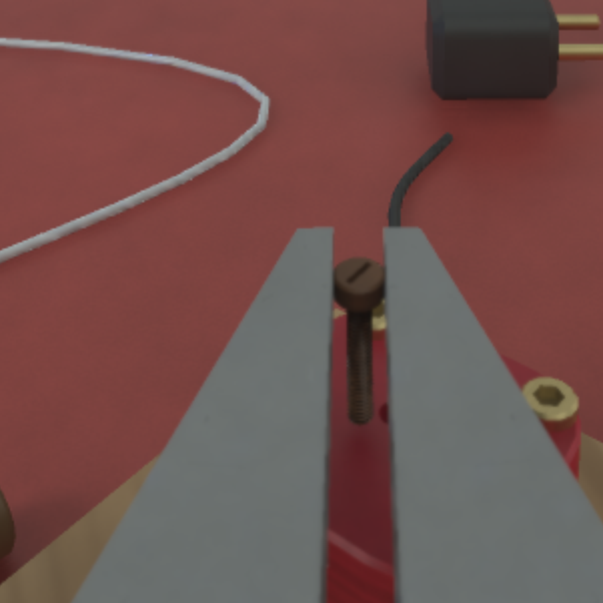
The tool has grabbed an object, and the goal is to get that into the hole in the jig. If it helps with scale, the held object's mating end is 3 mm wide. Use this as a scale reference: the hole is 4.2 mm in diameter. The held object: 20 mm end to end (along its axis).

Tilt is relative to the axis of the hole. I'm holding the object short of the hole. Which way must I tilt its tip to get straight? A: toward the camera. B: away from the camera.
A
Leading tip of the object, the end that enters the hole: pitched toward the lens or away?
Away
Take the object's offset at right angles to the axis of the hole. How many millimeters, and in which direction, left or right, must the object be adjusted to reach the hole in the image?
4.2 mm, right
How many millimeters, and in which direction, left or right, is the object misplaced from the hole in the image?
4.2 mm, left
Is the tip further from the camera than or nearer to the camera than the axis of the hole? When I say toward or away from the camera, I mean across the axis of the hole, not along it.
nearer
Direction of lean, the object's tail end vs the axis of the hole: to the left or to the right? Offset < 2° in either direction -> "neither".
neither
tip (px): (360, 415)
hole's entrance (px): (396, 412)
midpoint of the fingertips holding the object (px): (358, 254)
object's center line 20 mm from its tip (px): (359, 273)
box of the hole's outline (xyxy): [378, 399, 414, 426]
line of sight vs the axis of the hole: 48°
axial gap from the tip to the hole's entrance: 1.7 mm
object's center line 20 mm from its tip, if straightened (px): (359, 264)
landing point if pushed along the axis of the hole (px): (360, 428)
